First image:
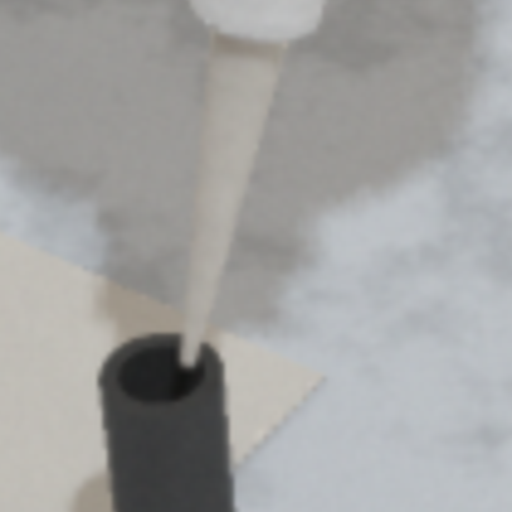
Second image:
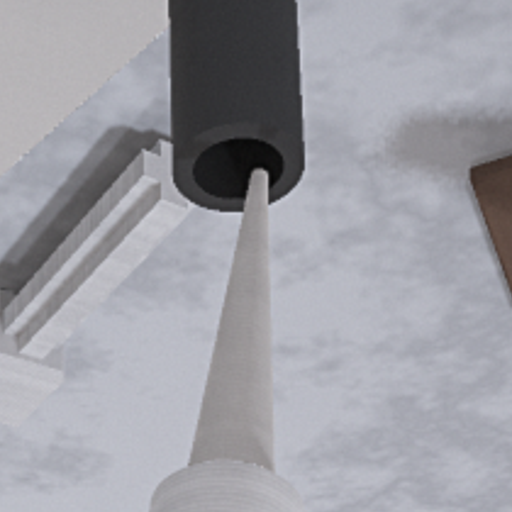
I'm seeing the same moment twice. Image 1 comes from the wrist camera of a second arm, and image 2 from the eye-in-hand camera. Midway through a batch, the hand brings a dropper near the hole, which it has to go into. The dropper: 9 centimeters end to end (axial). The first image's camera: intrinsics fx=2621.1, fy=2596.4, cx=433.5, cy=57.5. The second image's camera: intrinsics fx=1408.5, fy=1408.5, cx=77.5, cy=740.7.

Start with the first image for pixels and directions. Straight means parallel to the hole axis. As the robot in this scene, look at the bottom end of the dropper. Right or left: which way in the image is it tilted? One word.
left

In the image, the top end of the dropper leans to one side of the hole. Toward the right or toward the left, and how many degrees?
Toward the right, 13°

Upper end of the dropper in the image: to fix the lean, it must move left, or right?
left

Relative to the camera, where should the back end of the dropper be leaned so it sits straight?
Toward the camera

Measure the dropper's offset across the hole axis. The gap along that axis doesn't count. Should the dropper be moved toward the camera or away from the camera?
away from the camera

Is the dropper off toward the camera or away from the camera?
toward the camera

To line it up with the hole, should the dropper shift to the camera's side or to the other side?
the other side

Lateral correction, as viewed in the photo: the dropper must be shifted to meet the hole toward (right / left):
Left

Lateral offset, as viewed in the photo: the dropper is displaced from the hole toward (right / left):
Right
